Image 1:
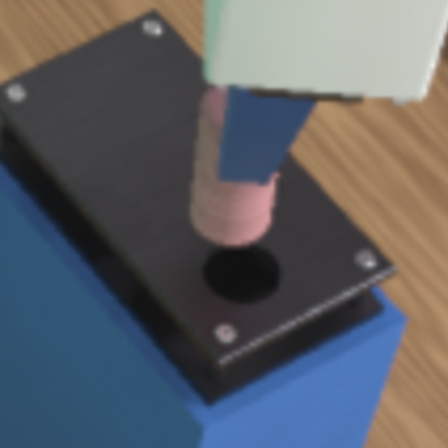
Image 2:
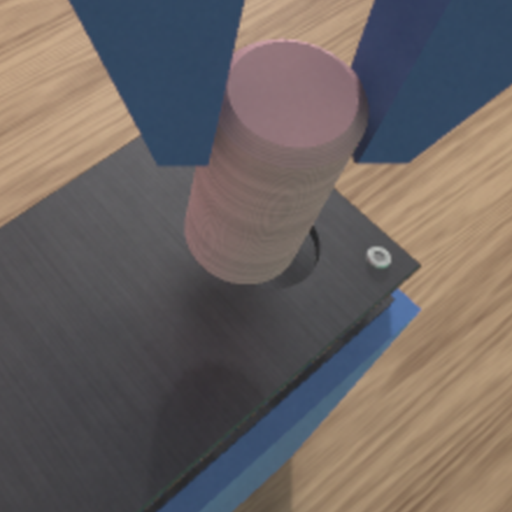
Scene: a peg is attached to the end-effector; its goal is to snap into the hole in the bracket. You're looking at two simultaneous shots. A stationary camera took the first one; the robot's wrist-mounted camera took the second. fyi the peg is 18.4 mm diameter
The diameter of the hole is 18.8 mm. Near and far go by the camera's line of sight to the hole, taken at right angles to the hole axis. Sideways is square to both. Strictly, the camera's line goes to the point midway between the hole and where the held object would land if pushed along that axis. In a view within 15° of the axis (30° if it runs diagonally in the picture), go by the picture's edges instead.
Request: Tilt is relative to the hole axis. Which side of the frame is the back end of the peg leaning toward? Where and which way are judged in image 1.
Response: Left
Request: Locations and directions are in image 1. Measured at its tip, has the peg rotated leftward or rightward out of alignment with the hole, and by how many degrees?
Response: Rightward, 4.3°
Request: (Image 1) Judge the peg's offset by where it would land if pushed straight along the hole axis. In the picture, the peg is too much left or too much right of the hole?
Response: Too much left
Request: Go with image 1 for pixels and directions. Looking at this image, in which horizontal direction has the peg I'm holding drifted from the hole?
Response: To the left.
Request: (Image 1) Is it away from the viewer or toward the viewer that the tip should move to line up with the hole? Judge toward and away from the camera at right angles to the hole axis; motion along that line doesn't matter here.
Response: toward
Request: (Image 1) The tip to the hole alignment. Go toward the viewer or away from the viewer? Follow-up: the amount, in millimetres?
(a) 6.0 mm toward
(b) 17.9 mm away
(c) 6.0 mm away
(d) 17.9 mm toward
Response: a
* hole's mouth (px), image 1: (241, 272)
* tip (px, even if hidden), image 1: (229, 218)
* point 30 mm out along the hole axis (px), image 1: (261, 193)
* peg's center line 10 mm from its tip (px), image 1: (232, 191)
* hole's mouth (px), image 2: (267, 240)
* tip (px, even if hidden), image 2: (239, 234)
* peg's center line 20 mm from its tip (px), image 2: (260, 177)
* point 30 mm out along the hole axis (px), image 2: (301, 146)
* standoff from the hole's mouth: 11.2 mm
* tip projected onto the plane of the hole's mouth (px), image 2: (231, 263)
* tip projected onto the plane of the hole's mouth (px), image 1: (222, 247)
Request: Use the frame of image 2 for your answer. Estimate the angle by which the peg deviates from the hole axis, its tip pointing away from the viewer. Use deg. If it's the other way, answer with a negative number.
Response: 4.0
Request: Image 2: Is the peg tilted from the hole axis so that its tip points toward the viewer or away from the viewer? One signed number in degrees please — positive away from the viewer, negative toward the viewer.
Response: 4.0
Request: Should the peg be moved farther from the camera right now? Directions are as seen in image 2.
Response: Yes
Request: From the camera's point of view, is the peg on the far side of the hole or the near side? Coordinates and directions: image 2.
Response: The near side
